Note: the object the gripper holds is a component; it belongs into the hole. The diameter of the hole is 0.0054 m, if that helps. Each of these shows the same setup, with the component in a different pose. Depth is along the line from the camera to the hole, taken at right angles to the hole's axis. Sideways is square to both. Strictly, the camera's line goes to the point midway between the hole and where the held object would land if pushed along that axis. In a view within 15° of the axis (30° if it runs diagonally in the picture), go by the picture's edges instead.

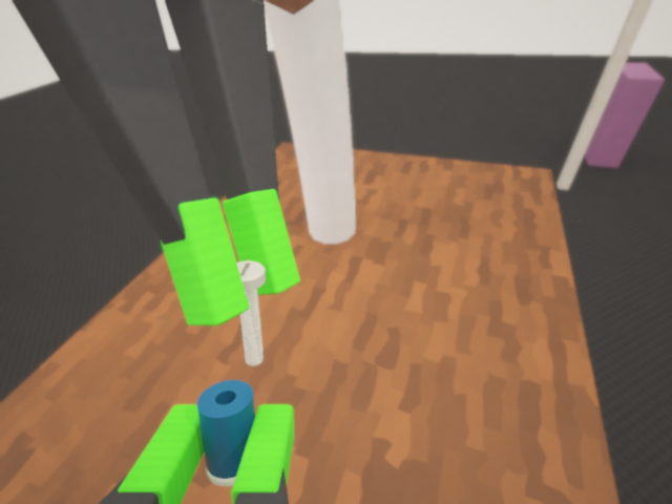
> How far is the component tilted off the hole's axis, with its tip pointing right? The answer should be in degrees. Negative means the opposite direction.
1.2

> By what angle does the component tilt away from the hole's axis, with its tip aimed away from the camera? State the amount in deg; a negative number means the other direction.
10.2

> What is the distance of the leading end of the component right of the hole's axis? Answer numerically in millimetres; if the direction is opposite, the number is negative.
8.6
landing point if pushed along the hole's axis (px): (255,375)
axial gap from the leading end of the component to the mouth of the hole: 5.3 mm

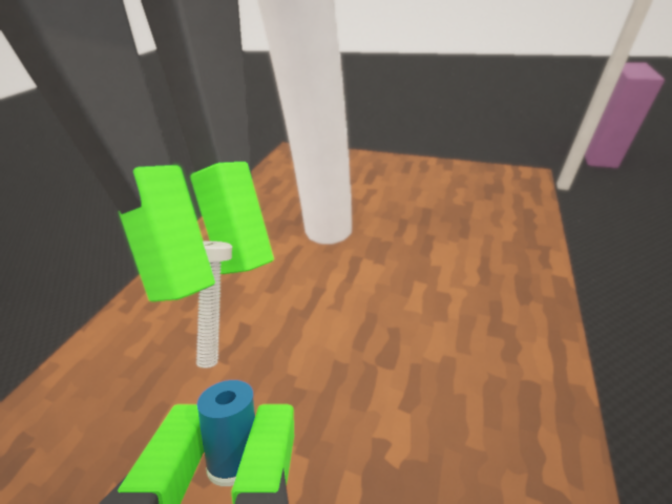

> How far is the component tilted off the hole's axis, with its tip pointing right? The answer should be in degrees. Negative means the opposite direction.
-8.0

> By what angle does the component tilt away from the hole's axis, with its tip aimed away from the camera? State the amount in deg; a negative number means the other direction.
-6.5

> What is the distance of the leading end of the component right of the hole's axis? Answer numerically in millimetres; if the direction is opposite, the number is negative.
-3.4
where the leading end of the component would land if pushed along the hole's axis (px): (212,403)
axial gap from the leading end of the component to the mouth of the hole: 12.4 mm

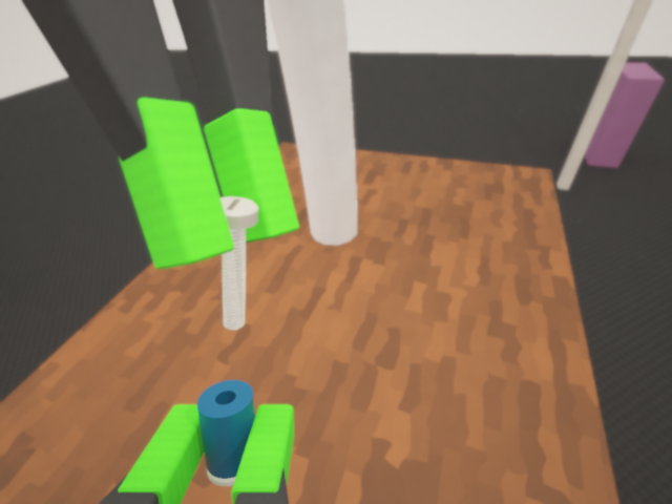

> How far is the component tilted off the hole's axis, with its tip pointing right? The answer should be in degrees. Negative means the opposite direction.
-3.8

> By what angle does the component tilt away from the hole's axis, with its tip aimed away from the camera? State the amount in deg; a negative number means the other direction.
12.6

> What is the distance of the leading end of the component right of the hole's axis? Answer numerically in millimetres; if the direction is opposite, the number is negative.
3.9
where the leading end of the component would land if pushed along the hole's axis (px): (242,405)
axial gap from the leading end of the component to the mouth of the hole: 23.9 mm

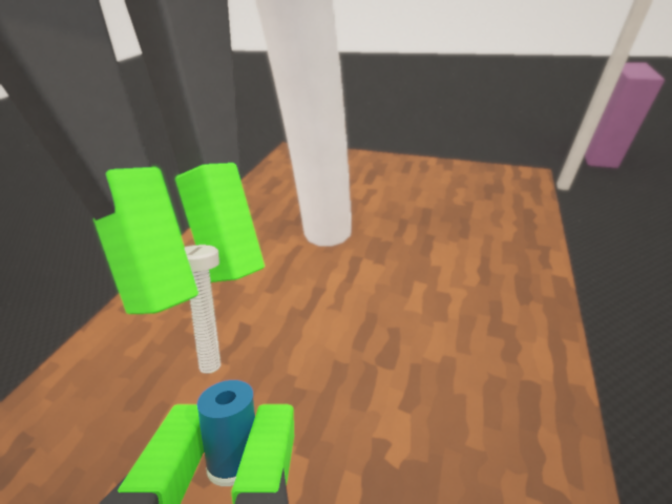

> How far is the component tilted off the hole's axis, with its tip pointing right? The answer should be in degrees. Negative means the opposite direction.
0.0

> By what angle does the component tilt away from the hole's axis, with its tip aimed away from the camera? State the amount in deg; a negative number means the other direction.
0.0

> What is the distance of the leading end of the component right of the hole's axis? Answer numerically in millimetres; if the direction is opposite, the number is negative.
-2.8
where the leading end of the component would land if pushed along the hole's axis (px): (215,406)
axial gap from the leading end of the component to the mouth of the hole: 12.0 mm

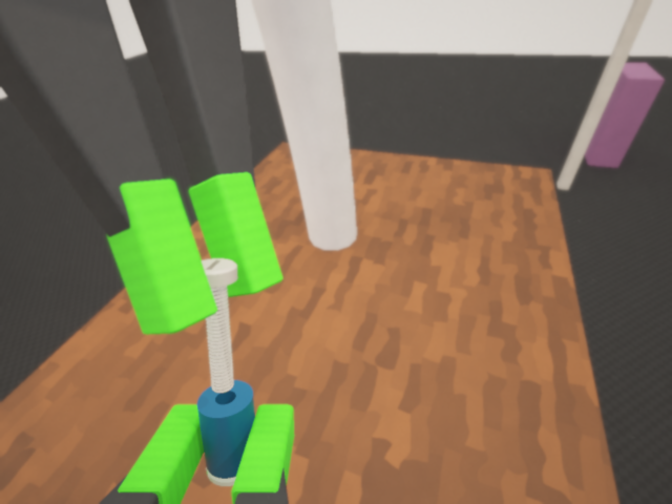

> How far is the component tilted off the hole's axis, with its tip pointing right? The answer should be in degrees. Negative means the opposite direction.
-1.8

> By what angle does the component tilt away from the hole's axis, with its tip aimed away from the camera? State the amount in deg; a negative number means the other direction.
-0.3
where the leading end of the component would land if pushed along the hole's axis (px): (227,421)
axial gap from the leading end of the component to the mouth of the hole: 10.2 mm

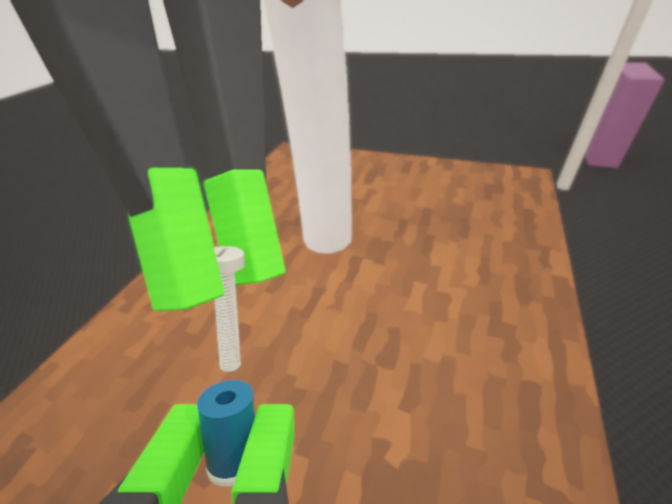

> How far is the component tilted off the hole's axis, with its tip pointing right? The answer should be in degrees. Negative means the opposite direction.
-1.6

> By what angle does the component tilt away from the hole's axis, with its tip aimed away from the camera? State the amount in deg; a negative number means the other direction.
1.6

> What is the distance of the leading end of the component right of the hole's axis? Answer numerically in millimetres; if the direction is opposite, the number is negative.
2.0
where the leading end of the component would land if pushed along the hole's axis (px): (234,402)
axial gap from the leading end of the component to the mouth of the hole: 11.2 mm
